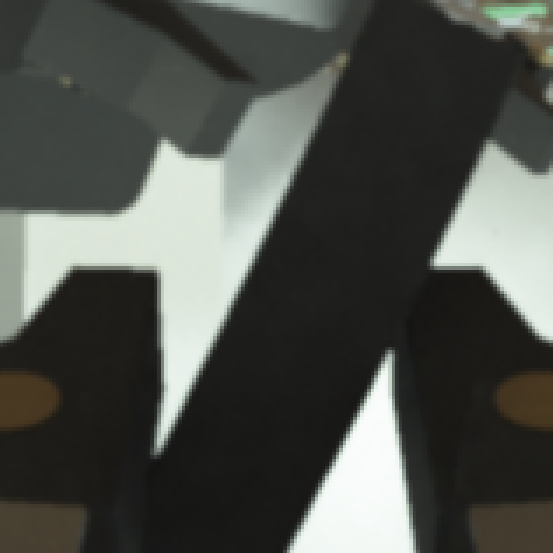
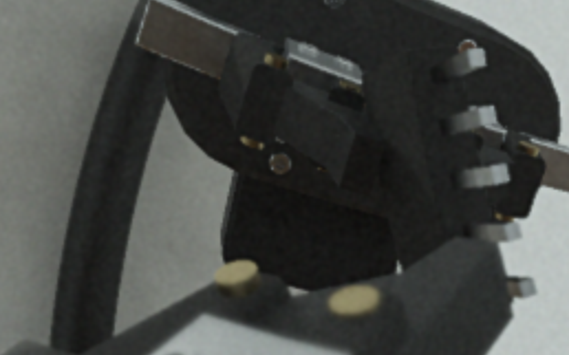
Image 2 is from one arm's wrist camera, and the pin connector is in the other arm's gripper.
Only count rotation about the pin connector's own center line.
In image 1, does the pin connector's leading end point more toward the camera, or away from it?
Away
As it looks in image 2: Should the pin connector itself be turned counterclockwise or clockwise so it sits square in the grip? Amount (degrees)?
Clockwise, 25 degrees
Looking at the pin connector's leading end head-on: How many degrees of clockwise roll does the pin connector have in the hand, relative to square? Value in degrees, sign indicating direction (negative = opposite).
-25
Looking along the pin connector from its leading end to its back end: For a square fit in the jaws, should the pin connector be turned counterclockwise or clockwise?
Clockwise
